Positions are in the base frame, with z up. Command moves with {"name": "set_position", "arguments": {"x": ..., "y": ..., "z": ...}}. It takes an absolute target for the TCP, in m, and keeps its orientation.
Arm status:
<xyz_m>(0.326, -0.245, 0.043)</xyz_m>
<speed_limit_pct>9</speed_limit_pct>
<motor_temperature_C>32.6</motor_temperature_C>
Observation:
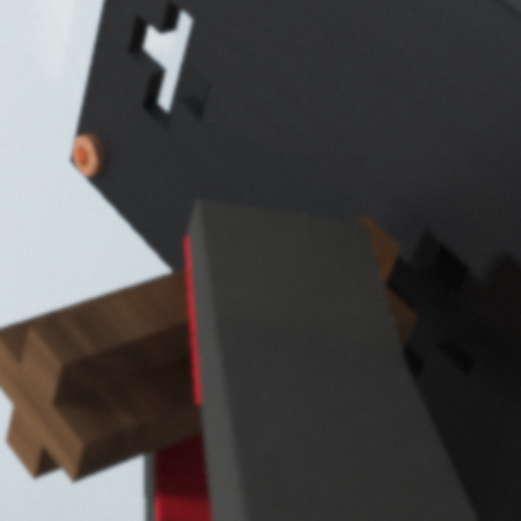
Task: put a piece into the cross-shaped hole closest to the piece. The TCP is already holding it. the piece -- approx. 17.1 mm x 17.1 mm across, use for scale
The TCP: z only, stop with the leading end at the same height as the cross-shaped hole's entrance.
{"name": "set_position", "arguments": {"x": 0.326, "y": -0.245, "z": 0.037}}
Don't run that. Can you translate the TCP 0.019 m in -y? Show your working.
Now at (0.326, -0.245, 0.043)
Move by (0.000, -0.019, 0.000)
x: 0.326 + 0.000 = 0.326
y: -0.245 - 0.019 = -0.264
z: 0.043 + 0.000 = 0.043
Answer: {"name": "set_position", "arguments": {"x": 0.326, "y": -0.264, "z": 0.043}}
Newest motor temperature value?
32.6 C
